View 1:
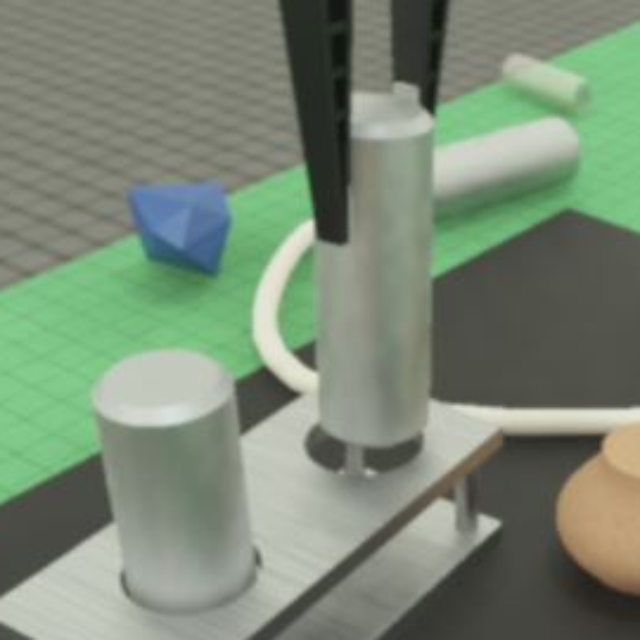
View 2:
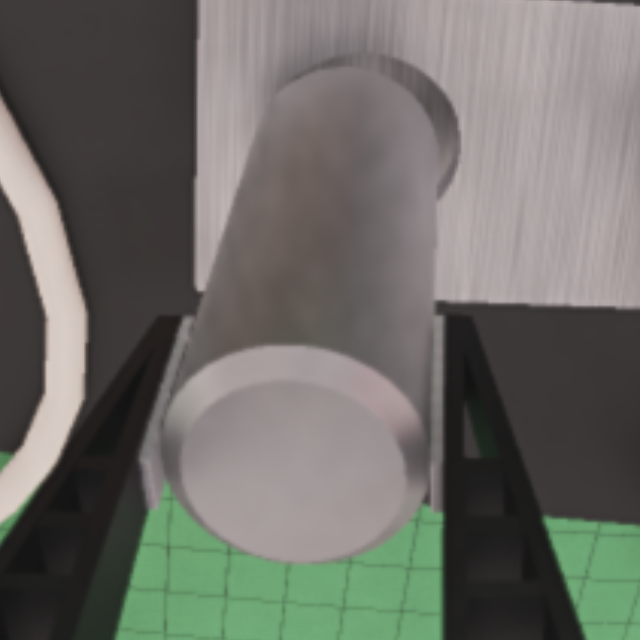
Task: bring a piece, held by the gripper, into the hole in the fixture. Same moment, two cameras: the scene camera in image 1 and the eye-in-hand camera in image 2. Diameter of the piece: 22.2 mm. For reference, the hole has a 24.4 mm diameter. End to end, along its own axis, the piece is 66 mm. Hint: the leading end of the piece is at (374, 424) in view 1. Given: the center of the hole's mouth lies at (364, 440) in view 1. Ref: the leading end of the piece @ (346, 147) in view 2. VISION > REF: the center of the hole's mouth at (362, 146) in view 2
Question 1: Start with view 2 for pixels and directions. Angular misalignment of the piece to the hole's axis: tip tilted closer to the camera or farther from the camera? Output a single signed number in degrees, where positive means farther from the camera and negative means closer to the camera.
0

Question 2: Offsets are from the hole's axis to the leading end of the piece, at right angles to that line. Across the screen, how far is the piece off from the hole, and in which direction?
2.0 mm to the left

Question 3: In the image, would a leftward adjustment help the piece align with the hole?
No

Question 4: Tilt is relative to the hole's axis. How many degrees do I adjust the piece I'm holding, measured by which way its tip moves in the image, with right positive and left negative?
-4°
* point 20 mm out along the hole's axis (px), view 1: (359, 356)
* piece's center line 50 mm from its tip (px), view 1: (373, 191)
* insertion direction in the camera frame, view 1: [-0.06, 0.82, 0.57]
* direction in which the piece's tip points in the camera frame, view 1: [-0.09, 0.85, 0.51]
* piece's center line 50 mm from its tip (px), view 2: (309, 371)
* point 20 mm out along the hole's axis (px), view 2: (365, 218)
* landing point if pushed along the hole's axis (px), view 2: (346, 137)
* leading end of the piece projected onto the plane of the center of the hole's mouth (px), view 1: (375, 438)

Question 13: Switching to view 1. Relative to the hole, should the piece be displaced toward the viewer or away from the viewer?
Toward the viewer

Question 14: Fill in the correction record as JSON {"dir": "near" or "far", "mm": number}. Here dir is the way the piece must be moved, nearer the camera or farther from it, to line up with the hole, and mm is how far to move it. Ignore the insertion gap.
{"dir": "near", "mm": 0.9}
